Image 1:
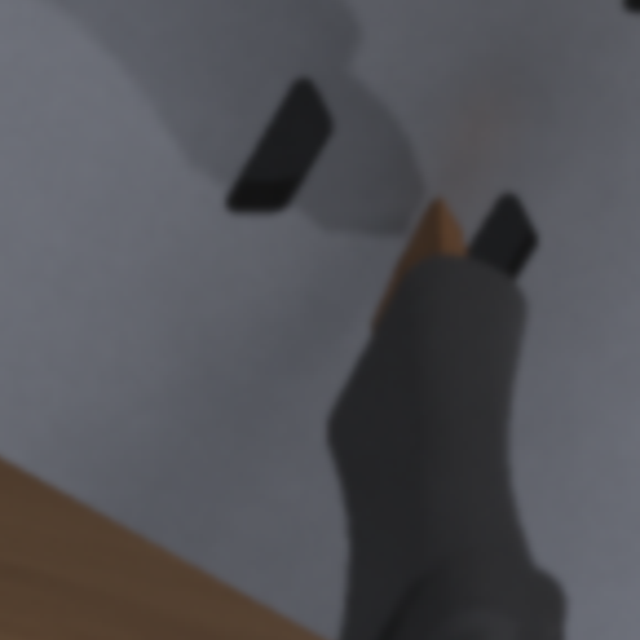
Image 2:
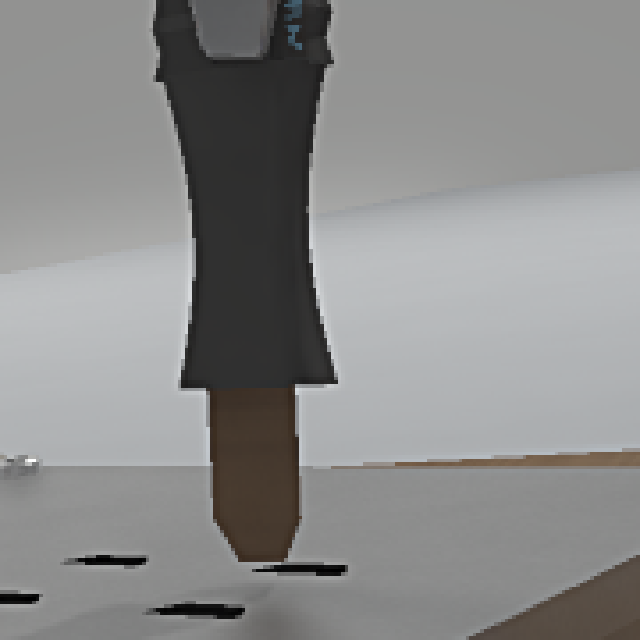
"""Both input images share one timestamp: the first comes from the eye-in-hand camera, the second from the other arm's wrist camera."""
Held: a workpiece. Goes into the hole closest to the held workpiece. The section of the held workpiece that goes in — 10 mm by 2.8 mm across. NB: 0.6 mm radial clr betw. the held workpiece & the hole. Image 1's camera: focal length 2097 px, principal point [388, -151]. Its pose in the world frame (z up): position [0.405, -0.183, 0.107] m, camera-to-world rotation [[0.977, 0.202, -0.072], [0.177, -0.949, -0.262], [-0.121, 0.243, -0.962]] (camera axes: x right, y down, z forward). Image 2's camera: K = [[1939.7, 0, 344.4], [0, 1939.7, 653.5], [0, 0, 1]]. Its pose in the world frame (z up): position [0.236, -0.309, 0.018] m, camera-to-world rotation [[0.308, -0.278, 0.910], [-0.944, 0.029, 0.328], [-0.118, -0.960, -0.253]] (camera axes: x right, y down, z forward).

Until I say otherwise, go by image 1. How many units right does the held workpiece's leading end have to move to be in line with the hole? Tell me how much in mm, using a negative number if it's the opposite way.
4.6
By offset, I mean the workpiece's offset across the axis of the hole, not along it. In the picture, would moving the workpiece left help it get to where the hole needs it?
No
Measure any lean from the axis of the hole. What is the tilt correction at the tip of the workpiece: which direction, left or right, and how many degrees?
Right, 7.2°
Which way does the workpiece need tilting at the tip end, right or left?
Right
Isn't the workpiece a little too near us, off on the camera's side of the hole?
Yes
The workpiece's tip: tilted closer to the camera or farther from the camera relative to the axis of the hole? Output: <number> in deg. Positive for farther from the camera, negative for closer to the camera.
-2.3
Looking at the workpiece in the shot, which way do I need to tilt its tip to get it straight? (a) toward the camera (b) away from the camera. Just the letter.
b
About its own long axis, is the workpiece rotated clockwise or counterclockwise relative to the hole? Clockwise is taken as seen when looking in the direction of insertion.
Counterclockwise
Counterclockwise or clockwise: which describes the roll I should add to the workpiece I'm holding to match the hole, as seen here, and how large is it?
Clockwise, 3.4°.
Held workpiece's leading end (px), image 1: [422, 238]
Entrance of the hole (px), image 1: [488, 269]
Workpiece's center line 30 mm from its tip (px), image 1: [428, 516]
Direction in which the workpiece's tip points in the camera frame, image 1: [0.01, -0.30, 0.95]
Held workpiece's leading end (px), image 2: [265, 561]
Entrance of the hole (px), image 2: [306, 569]
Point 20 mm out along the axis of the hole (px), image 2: [279, 361]
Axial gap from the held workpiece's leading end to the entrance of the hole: 2.0 mm
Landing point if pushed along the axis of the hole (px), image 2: [268, 581]
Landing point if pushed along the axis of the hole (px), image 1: [425, 225]
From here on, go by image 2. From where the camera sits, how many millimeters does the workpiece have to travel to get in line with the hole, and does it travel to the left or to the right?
3.7 mm, to the right
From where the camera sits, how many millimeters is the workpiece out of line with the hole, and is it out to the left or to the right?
3.7 mm, to the left
